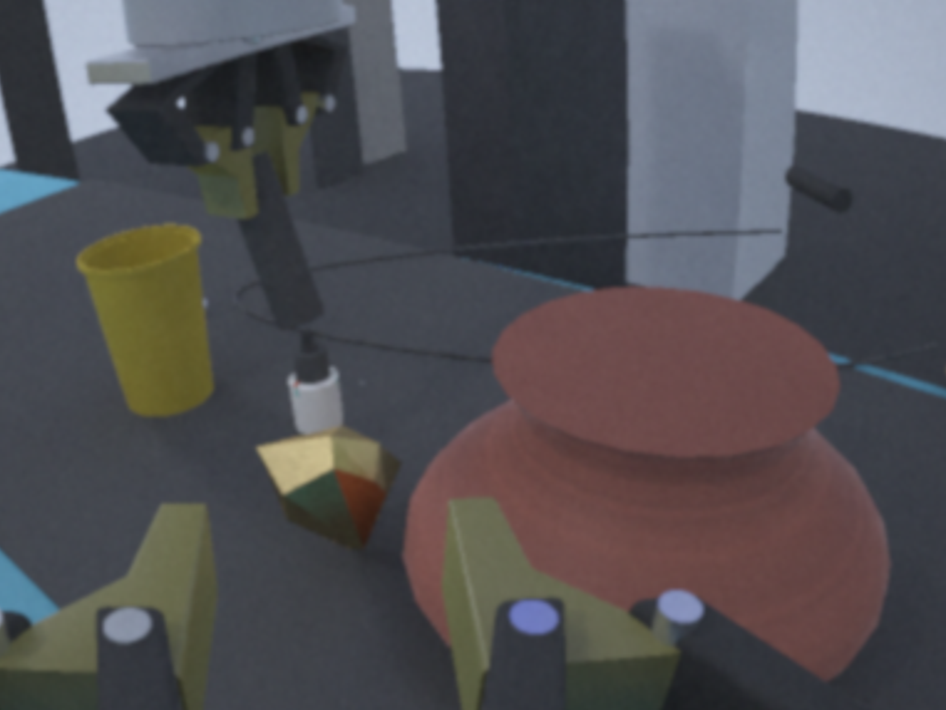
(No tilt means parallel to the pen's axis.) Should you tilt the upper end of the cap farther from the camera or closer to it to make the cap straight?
closer

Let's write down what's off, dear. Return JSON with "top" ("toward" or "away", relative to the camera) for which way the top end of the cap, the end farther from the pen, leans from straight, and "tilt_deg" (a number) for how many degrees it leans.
{"top": "away", "tilt_deg": 11}

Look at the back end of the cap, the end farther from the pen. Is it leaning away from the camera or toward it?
Away

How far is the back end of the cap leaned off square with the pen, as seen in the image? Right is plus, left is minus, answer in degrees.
-12°

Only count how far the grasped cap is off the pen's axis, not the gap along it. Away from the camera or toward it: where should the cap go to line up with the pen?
Away from it

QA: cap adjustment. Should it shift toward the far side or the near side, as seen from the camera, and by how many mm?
Far side, 3.0 mm

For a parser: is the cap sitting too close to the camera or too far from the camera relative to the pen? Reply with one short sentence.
It is too close to the camera.
